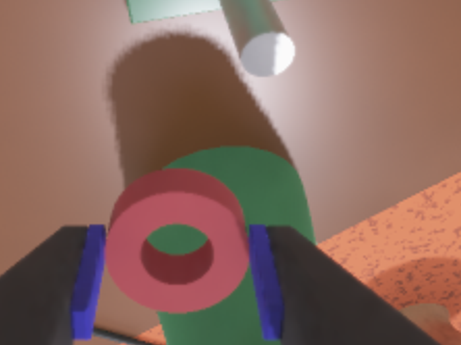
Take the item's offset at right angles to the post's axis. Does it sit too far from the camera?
Yes.

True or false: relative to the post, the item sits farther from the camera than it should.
True

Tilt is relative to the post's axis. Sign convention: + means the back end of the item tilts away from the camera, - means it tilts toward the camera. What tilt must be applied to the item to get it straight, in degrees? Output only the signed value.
+18

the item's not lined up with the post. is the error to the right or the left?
to the left

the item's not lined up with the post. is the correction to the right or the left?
to the right

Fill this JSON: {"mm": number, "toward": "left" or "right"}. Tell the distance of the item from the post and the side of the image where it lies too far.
{"mm": 19.6, "toward": "left"}

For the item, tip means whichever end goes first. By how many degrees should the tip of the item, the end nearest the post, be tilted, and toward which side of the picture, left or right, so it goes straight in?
3° to the left

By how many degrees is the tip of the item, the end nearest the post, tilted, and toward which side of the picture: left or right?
3° to the right
